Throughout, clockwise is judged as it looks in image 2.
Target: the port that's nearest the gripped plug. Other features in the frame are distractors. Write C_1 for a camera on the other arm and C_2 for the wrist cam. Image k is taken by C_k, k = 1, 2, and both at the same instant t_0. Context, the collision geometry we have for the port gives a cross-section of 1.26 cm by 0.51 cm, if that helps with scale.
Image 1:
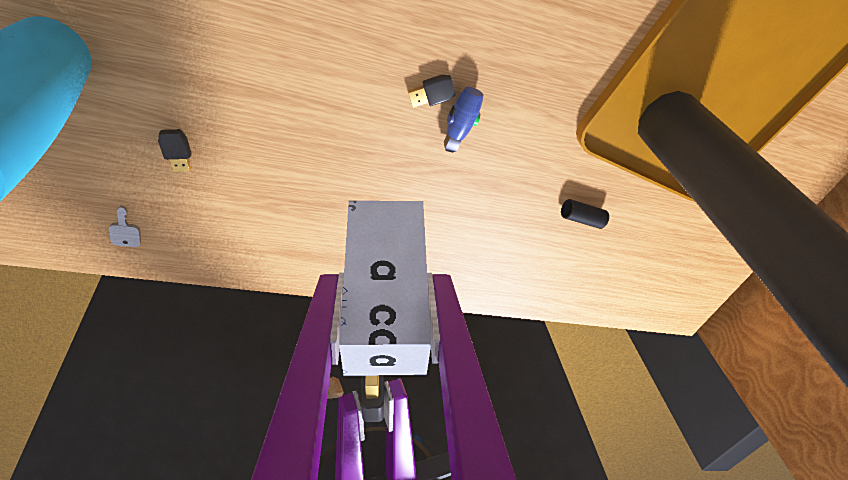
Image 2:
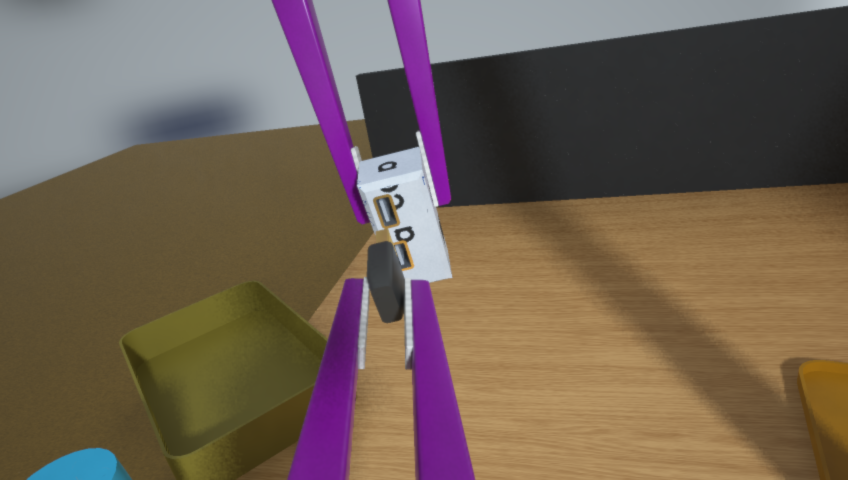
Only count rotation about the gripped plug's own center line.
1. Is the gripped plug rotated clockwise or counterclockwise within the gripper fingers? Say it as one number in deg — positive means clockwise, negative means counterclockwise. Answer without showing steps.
-17
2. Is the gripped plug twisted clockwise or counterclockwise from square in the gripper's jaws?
counterclockwise
